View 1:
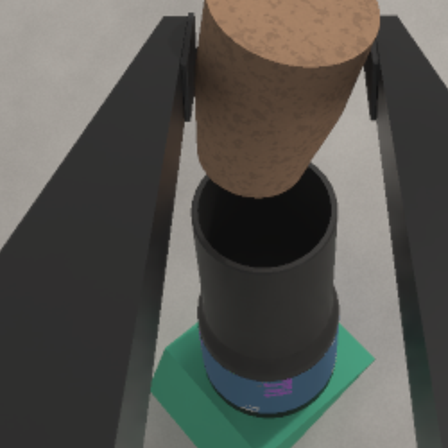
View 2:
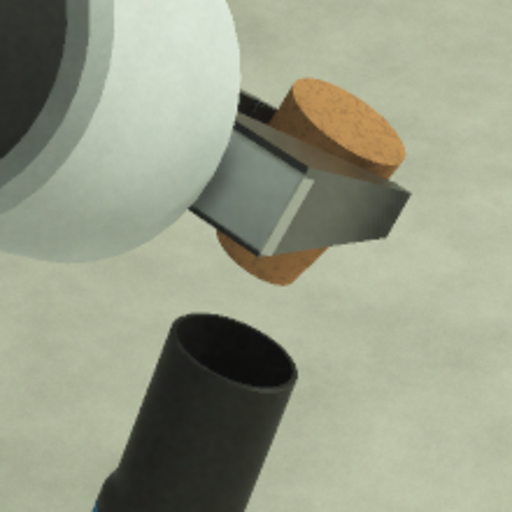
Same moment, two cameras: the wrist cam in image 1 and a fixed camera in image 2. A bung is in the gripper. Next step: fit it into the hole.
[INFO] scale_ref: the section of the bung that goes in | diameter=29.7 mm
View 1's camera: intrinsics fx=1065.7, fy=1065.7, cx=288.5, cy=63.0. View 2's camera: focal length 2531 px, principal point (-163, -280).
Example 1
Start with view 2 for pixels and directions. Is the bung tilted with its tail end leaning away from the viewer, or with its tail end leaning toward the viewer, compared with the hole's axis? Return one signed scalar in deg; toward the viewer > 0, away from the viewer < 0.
1
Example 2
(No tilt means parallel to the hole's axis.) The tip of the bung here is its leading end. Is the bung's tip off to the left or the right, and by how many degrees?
The left, 12°
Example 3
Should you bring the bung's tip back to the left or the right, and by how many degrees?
The right, 12°
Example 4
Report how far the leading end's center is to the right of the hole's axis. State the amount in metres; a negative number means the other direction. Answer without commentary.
-0.0037
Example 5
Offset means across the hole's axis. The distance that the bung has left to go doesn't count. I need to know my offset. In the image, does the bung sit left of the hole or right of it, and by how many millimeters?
Left of it, 3.7 mm
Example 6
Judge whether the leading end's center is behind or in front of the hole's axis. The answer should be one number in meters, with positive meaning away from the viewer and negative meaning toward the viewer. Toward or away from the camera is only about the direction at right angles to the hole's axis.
-0.0028
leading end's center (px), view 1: (251, 152)
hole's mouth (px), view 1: (264, 208)
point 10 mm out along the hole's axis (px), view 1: (263, 184)
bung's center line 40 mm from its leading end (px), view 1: (290, 14)
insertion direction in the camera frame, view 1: [0.00, 0.63, 0.77]
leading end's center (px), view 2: (255, 253)
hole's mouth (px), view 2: (234, 350)
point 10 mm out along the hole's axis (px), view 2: (247, 316)
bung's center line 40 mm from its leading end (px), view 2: (341, 131)
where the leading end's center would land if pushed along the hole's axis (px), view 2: (218, 349)
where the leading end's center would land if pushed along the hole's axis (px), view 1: (255, 223)
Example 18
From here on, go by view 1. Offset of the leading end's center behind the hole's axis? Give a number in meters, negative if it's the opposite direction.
-0.0040
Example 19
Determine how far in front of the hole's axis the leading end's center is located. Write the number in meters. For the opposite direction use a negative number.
0.0040
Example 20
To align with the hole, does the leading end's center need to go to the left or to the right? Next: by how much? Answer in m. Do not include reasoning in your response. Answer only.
right, 0.0023 m
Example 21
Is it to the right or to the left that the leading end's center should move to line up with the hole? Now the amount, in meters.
right, 0.0023 m
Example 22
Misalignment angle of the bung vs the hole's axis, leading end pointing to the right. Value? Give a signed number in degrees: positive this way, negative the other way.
-12
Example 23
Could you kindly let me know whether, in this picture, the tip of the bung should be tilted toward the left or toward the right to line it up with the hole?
The tip should be tilted toward the right.
